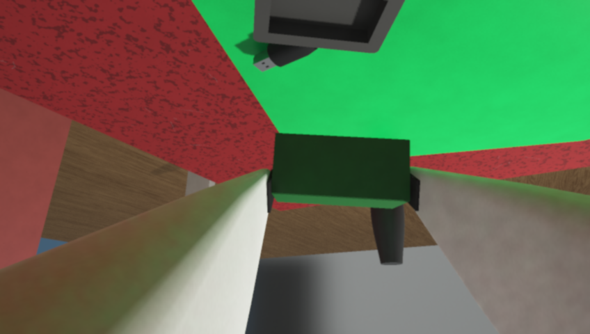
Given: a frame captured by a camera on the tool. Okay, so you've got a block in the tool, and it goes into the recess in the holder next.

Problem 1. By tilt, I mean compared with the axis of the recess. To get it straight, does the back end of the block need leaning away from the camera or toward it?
Toward the camera
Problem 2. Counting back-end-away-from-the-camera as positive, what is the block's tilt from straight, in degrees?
10 degrees
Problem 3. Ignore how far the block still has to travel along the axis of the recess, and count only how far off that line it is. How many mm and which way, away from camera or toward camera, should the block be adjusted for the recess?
1.0 mm toward the camera.
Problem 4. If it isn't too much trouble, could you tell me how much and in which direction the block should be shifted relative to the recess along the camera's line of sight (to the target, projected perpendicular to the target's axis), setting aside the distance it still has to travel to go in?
1.0 mm toward the camera
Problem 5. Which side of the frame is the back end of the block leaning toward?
Left
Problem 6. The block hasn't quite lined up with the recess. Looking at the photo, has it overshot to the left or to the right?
It has overshot to the right.
